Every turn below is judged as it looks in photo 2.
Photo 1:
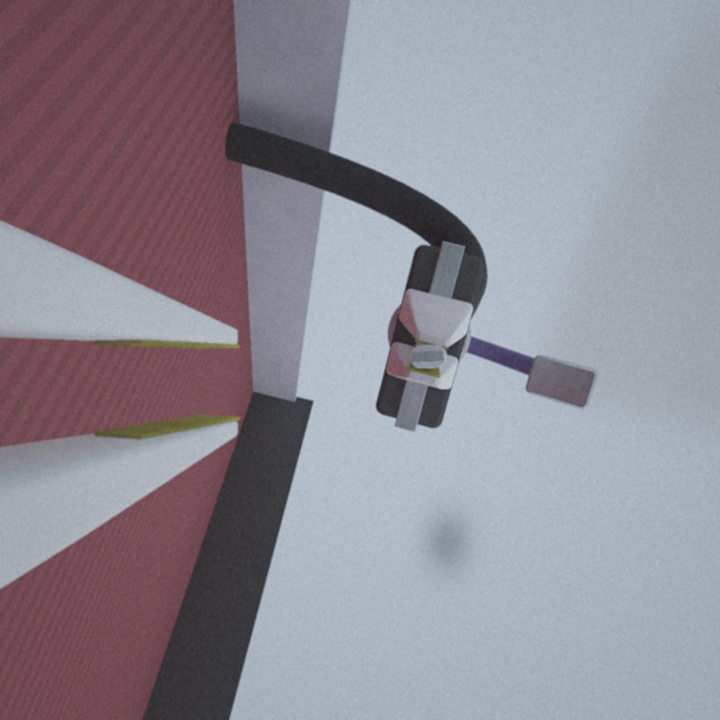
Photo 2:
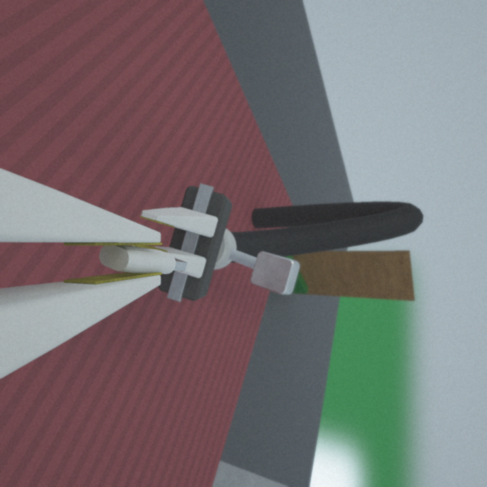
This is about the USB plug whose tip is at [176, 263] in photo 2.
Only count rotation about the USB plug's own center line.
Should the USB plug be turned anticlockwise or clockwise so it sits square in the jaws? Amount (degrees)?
17° anticlockwise
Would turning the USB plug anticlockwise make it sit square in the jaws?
Yes
